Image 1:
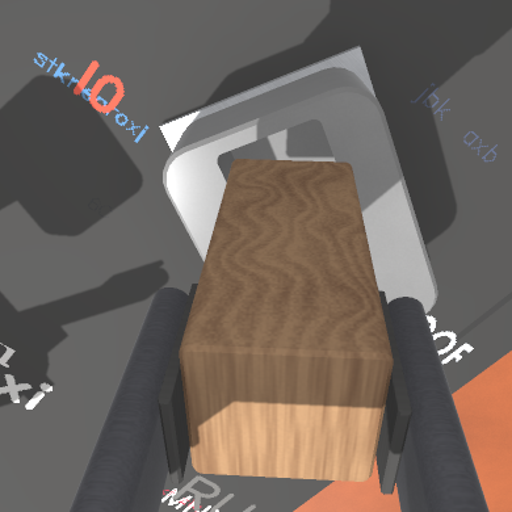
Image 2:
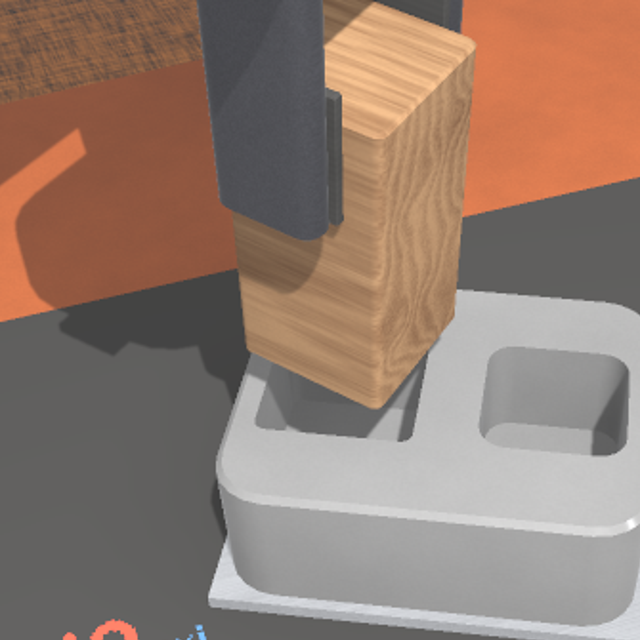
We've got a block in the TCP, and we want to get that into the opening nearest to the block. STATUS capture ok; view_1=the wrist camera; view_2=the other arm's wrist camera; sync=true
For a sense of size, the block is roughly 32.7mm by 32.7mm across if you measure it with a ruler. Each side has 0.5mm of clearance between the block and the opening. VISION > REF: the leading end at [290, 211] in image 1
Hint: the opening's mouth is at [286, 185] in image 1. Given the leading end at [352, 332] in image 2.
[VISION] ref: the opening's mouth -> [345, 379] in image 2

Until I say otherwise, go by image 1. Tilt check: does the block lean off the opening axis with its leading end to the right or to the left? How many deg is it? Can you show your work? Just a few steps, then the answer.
Leading end at [290, 211]
50 mm back along its center line: [285, 341]
If it were straight, that would be at [298, 327]
The difference has a component of 13.8 px to the left
At about 5.11 px/mm, that's 13.8 / 5.11 = 2.7 mm
Its rear end leans asin(2.7 / 50) = 3° that way, so its leading end points to the right
So: 3° right
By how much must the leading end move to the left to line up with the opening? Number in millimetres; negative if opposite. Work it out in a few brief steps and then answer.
Leading end at [290, 211], opening at [286, 185]
Gap along the axis ≈ 14.1 mm
Pushed straight in, it lands at [288, 190]
Its miss has a component of 2.5 px to the right
Scale that way ≈ 3.2 px/mm
Offset = 2.5 / 3.2 = 0.8 mm
So: 0.8
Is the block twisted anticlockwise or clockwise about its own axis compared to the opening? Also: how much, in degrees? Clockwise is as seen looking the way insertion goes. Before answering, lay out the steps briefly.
Across its leading end, its midline runs from [236, 209] to [344, 212]
Matched to the opening, that would run from [240, 226] to [342, 194]
So it's rolled about 22° clockwise
So: 22° clockwise
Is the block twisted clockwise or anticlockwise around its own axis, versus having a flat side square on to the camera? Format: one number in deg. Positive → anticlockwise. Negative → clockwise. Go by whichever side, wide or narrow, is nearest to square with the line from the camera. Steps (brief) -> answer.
Across its leading end, its midline runs from [236, 209] to [344, 212]
Square to the camera, that would run from [236, 209] to [344, 212]
So it's rolled about 0°
So: 0
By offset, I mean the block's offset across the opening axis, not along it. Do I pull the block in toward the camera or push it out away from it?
Pull it in toward the camera, 2.0 mm.
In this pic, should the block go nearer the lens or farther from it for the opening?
Nearer
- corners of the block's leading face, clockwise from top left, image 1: [234, 159], [349, 163], [340, 257], [237, 253]
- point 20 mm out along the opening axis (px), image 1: [287, 214]
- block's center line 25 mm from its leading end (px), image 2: [351, 243]
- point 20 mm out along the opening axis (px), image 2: [340, 310]
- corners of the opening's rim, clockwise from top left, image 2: [285, 322], [432, 335], [411, 442], [252, 427]
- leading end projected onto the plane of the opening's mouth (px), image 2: [355, 380]
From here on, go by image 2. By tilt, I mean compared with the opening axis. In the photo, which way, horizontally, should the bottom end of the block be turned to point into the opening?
Right
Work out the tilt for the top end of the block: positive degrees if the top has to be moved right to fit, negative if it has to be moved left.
-2°
